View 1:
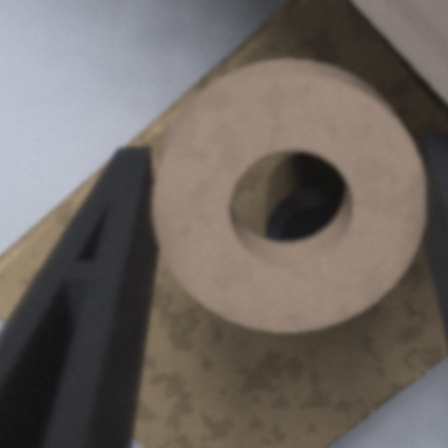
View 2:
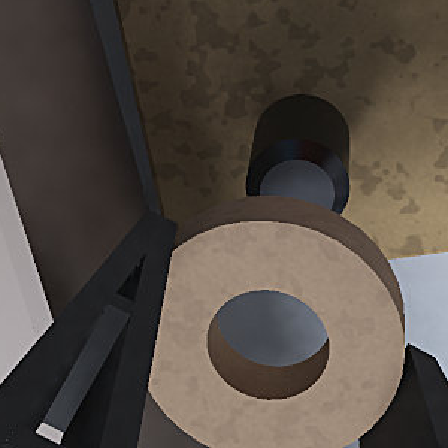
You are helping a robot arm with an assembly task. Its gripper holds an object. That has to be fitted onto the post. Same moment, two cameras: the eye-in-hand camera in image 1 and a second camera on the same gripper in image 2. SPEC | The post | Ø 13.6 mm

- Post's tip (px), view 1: (315, 239)
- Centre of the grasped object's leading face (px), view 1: (287, 188)
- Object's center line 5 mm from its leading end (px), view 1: (290, 202)
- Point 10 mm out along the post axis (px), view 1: (318, 270)
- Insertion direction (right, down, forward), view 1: [-0.06, -0.39, 0.92]
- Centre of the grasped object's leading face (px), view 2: (274, 314)
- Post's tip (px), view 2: (297, 193)
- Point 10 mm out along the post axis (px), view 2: (293, 230)
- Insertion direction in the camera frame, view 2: [0.06, -0.29, 0.96]
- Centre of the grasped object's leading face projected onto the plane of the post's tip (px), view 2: (278, 273)
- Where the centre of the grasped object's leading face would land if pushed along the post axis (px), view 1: (286, 161)
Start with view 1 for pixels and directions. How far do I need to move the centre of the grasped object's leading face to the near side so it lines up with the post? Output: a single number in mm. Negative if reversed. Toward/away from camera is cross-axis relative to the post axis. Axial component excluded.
-11
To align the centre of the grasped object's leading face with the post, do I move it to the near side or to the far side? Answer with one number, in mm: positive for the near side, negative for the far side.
-11
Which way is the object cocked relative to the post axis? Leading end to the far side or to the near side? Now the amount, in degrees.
0°
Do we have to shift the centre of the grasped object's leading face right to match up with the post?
Yes
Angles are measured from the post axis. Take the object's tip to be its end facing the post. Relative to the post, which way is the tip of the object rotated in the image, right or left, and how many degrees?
Left, 3 degrees
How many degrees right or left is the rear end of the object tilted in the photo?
3° right.
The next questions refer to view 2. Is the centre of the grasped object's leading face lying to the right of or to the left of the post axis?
Left
